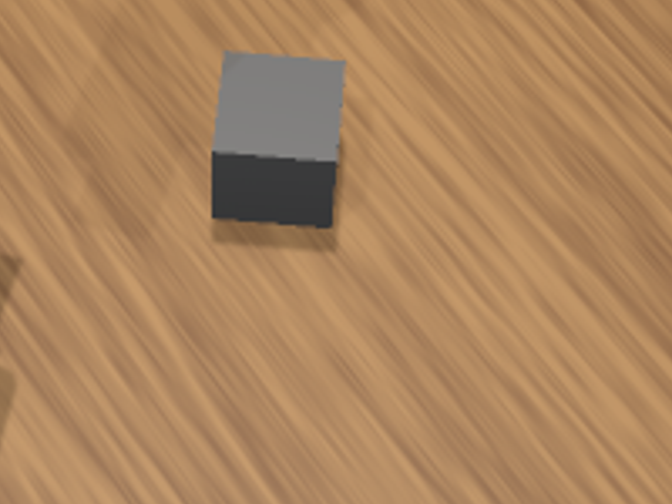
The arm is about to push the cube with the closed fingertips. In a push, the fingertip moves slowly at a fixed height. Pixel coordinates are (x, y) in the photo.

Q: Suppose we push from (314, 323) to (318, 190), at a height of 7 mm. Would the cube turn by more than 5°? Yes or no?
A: Yes
